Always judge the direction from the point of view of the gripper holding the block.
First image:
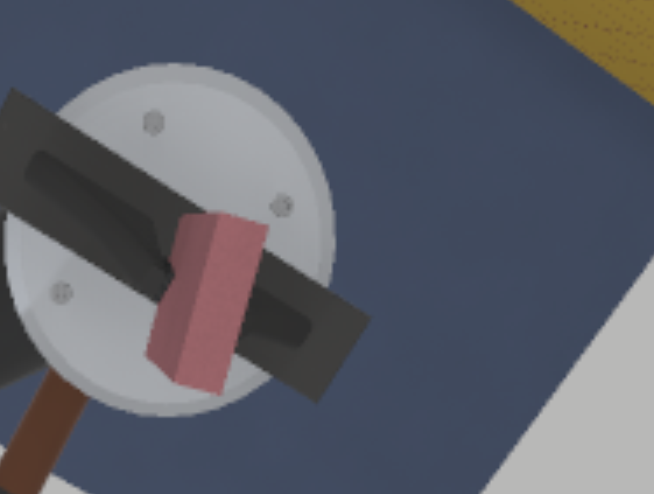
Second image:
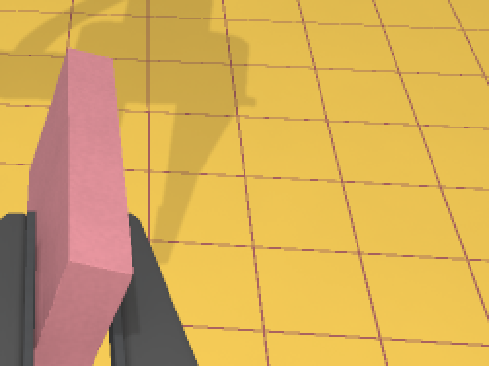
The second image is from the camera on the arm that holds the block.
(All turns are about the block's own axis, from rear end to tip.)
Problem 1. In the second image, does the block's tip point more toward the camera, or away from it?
Away
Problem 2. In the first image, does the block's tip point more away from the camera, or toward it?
Toward
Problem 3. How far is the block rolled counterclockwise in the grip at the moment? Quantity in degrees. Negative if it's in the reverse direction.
-15
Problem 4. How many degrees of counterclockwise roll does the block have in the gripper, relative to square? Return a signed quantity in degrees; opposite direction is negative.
-15
